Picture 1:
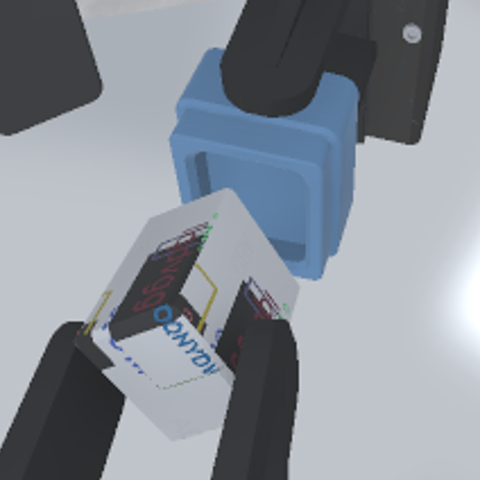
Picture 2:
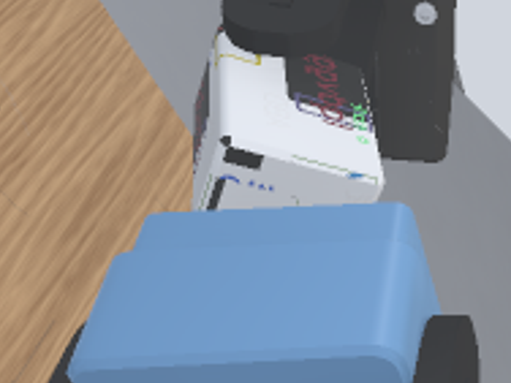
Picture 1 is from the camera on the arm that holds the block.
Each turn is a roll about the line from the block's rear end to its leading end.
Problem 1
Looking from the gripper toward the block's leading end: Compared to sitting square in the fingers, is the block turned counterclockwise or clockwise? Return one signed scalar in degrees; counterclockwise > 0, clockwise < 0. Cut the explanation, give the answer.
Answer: 21.4

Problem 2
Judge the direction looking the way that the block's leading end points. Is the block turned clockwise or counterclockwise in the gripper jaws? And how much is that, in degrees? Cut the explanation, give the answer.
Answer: counterclockwise, 21.4°
